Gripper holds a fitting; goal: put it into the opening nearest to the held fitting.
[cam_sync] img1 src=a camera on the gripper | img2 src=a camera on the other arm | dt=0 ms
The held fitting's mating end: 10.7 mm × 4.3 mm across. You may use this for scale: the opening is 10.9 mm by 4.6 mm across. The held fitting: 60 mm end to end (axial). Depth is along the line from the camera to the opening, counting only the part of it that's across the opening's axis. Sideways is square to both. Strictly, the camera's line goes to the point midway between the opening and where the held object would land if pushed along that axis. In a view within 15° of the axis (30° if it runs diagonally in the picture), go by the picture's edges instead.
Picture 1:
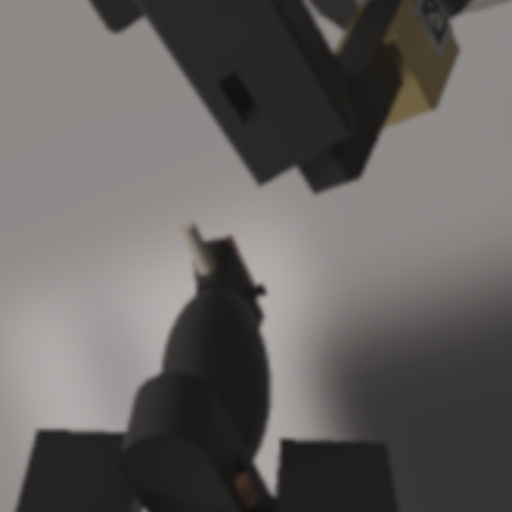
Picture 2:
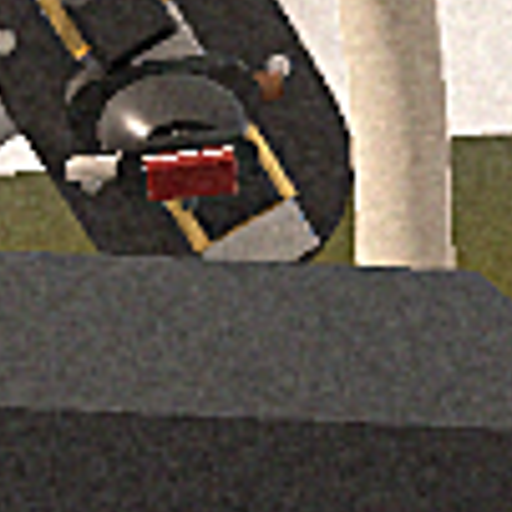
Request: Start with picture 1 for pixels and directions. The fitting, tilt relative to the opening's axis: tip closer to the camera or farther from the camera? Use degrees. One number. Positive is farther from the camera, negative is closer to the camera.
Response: -2

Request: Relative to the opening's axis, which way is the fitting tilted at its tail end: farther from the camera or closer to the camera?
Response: farther

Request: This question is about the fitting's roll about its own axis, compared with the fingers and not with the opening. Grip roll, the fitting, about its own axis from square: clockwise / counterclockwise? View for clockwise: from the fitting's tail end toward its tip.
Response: counterclockwise

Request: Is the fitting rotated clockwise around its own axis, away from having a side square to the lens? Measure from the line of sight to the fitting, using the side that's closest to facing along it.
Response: no

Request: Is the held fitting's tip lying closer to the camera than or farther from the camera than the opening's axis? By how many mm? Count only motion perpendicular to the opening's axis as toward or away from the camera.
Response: farther, 4.9 mm

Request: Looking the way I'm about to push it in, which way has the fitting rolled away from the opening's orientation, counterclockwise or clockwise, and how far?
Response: Clockwise, 9°.

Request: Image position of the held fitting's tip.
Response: x=232, y=262

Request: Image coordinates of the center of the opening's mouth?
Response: x=240, y=98

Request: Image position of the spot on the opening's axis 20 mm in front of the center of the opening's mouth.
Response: x=239, y=135

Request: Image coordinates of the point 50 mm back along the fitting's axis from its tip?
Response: x=206, y=465

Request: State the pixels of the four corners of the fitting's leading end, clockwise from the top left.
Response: x=208, y=242, x=231, y=234, x=255, y=282, x=232, y=289

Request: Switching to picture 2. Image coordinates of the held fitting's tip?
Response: x=193, y=181

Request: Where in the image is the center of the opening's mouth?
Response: x=215, y=343

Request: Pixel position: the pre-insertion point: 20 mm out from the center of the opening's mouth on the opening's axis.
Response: x=193, y=287

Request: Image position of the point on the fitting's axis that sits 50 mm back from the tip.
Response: x=163, y=105

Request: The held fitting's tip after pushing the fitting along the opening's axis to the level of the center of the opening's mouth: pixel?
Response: x=262, y=308

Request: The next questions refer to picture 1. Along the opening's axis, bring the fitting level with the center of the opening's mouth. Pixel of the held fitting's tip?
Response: x=236, y=120

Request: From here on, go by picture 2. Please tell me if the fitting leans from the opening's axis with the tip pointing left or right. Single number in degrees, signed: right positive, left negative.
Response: -1
